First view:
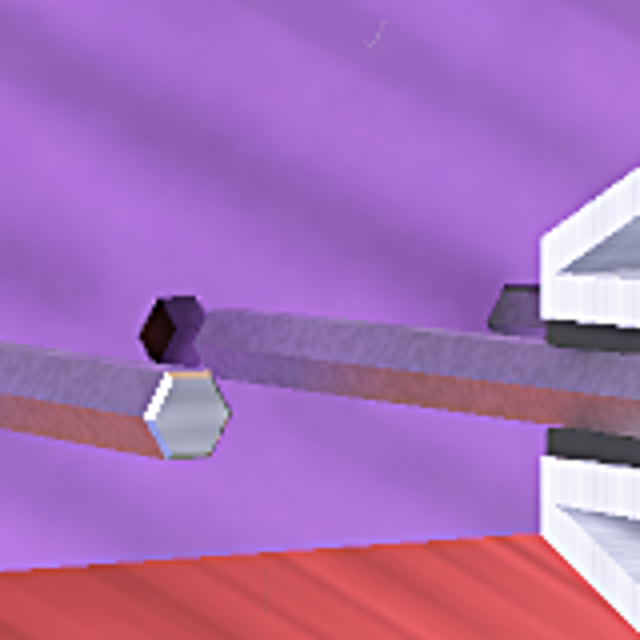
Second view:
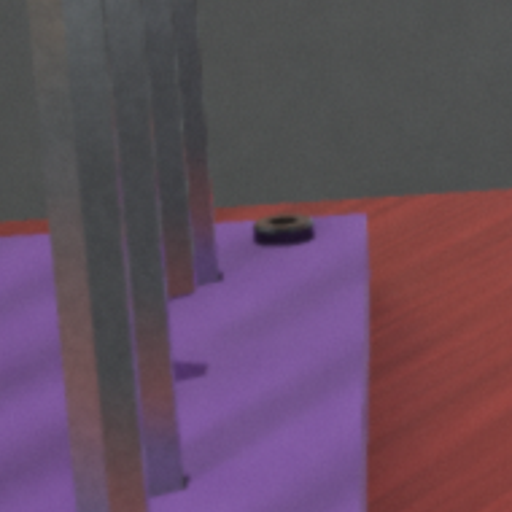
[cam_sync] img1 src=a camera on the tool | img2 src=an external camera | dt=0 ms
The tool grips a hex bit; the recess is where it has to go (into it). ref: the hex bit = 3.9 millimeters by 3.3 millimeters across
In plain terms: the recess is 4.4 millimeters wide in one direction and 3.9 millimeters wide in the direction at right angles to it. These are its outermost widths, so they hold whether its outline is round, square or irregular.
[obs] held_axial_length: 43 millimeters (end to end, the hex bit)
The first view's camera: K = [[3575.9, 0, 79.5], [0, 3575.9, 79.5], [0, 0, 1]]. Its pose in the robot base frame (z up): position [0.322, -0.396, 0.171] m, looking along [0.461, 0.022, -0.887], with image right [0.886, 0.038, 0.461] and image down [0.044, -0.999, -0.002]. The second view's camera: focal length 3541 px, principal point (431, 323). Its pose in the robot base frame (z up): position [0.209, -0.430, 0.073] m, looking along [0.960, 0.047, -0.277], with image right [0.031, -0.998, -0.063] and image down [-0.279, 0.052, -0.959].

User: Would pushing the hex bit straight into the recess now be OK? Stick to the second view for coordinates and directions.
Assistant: Yes. It's lined up and straight, so guide it straight in.
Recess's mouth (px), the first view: (178, 335)
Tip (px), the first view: (224, 342)
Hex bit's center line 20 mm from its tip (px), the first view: (449, 369)
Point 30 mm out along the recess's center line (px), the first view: (516, 377)
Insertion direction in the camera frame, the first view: [-0.46, 0.00, 0.89]
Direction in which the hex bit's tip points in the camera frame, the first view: [-0.46, 0.00, 0.89]
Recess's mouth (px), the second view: (174, 371)
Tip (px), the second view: (168, 293)
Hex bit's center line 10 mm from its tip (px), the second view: (153, 128)
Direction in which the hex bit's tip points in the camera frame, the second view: [0.07, 0.96, 0.28]
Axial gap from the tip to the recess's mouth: 5 mm
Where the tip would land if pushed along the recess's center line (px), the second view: (175, 371)
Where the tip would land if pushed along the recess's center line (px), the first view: (177, 336)
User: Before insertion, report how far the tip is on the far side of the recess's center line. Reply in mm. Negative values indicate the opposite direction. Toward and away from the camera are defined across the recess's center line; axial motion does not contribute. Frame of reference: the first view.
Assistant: 0
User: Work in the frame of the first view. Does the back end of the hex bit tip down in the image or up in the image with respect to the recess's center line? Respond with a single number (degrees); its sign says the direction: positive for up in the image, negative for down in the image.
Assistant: 0.2
